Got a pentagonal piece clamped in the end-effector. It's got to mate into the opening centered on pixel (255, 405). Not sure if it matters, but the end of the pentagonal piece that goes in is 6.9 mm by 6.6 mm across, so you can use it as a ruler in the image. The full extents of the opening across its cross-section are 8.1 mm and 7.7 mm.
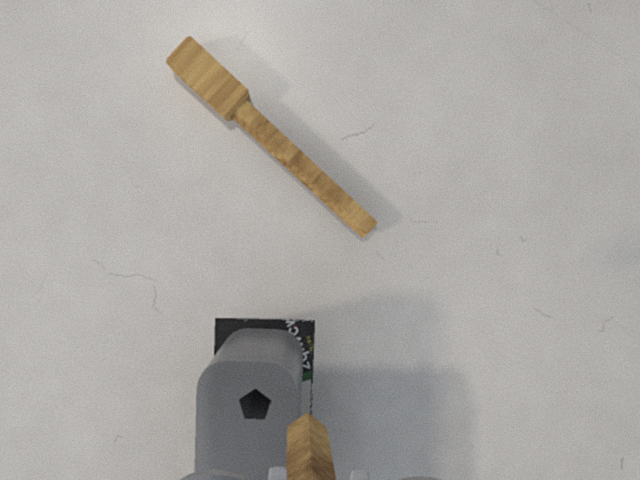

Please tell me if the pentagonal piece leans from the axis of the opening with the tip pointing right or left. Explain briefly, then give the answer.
Tip at [306, 433]
10 mm back along its center line: [308, 454]
If it were straight, that would be at [304, 458]
The difference has a component of 2.7 px right
At about 6.32 px/mm, that's 2.7 / 6.32 = 0.4 mm
Its tail end leans asin(0.4 / 10) = 2° that way, so its tip points left
=> Left
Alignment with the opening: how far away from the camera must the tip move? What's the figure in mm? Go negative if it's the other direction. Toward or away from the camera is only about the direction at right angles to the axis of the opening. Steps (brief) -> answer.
Tip at [306, 433], opening at [255, 405]
Gap along the axis ≈ 39.1 mm
Pushed straight in, it lands at [312, 368]
Its miss has a component of 49.0 px toward the camera
Scale that way ≈ 4.01 px/mm
Offset = 49.0 / 4.01 = 12.2 mm
=> 12.2
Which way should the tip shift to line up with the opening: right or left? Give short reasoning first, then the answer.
Tip at [306, 433], opening at [255, 405]
Gap along the axis ≈ 39.1 mm
Pushed straight in, it lands at [312, 368]
Its miss has a component of 47.6 px right
Scale that way ≈ 4.09 px/mm
Offset = 47.6 / 4.09 = 11.6 mm
=> Left
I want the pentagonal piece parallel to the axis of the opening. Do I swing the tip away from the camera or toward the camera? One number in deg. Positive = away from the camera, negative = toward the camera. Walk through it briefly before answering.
Tip at [306, 433]
10 mm back along its center line: [308, 454]
If it were straight, that would be at [304, 458]
The difference has a component of 4.8 px toward the camera
At about 6.15 px/mm, that's 4.8 / 6.15 = 0.8 mm
Its tail end leans asin(0.8 / 10) = 5° that way, so its tip points away from the camera
=> -5
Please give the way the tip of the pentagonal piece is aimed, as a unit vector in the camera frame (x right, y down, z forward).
[-0.05, 0.00, 1.00]
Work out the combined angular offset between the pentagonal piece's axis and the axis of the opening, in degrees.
5°
